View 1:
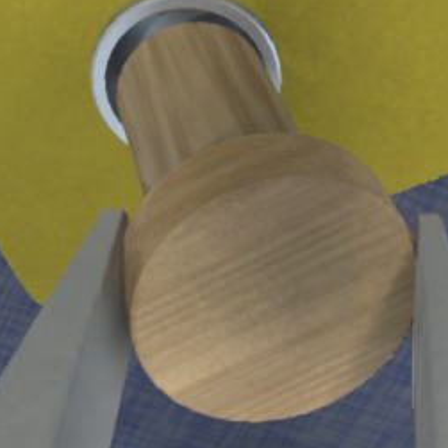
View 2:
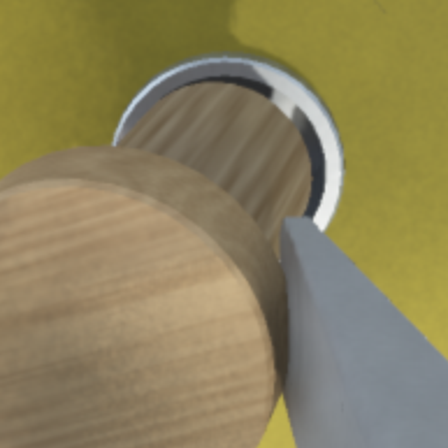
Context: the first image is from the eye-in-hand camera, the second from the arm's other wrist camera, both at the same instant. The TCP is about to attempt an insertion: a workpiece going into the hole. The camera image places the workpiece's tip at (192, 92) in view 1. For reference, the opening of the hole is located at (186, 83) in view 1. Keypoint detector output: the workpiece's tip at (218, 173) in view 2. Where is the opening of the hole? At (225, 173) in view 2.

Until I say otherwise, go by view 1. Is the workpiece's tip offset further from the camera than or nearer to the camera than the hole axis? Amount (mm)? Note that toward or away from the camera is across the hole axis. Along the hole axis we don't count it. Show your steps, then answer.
View 1: tip at (192, 92), hole at (186, 83)
View 2: tip at (218, 173), hole at (225, 173)
Let g be the gap along the axis, d the offset away from view 1's camera, and s the offset to the right in view 1
s ≈ 0.7 mm
In view 1 it looks 1.3 mm out along the axis: 0.46 g + 0.89 d = 1.3
In view 2 it looks 0.2 mm out along the axis: 0.31 g - 0.94 d + 0.16 s = 0.2
Solving: g = 1.8 mm, d = 0.5 mm
=> 0.5 mm further
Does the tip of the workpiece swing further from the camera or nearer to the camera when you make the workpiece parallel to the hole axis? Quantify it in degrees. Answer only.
1° nearer
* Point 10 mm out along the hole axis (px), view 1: (188, 118)
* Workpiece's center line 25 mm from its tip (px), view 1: (230, 185)
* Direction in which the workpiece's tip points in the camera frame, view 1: [-0.27, -0.56, 0.79]
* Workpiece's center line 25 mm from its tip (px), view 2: (162, 253)
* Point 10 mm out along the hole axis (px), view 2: (220, 202)
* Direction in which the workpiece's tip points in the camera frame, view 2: [0.27, -0.37, 0.89]
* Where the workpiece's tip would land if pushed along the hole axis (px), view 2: (219, 168)
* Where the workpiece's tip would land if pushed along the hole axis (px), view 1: (192, 86)
